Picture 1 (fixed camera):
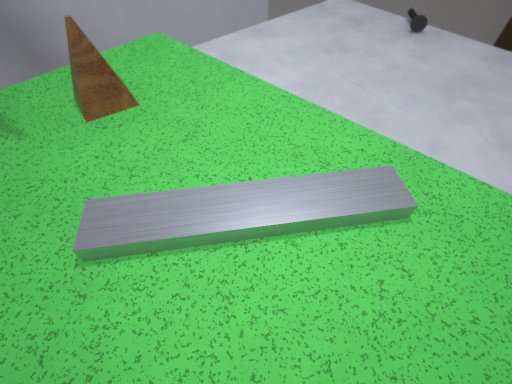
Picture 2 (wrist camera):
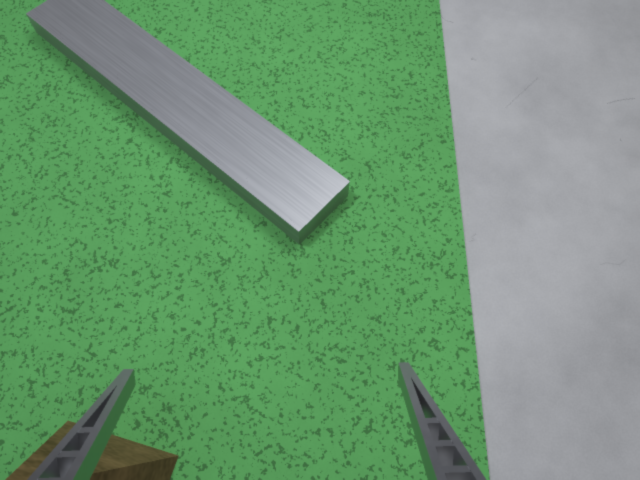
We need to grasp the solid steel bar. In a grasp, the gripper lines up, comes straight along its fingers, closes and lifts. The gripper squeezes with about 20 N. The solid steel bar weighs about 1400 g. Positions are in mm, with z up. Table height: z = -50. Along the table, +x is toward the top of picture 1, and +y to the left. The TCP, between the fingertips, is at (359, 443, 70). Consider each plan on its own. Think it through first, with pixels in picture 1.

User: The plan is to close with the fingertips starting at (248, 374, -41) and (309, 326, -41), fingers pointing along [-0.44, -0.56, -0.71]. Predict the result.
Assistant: Open fingertips: (60, 253) and (151, 186)
Their height above the table: 9 mm
Way in: clear.
The fingers overlap it by 13 mm from their tips.
They meet a corner or a slope.
That's too steep for friction to hold.
Answer: It slips out as the fingers close.

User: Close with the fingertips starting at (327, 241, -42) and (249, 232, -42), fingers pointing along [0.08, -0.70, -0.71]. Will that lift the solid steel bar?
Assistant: Open fingertips: (254, 172) and (267, 253)
Their height above the table: 8 mm
Way in: clear.
The fingers overlap it by 14 mm from their tips.
Width at the pads: 43 mm
Once gripped, the pads press on it head-on.
Weight: about 1400 g
Center of mass: (252, 209)
The pads can hold that.
Answer: Yes

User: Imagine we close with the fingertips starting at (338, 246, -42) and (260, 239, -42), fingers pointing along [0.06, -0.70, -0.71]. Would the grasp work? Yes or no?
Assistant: Open fingertips: (248, 163) and (256, 240)
Their height above the table: 8 mm
Way in: clear.
The fingers overlap it by 15 mm from their tips.
Width at the pads: 43 mm
Once gripped, the pads press on it head-on.
Weight: about 1400 g
Center of mass: (252, 209)
The pads can hold that.
Answer: Yes

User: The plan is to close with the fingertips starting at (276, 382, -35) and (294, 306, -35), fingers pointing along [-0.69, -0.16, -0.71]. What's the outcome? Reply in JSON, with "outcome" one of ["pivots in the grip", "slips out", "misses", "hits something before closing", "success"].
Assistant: Open fingertips: (63, 215) and (171, 197)
Their height above the table: 15 mm
Way in: a finger hits the solid steel bar at (170, 190).
Answer: {"outcome": "hits something before closing"}
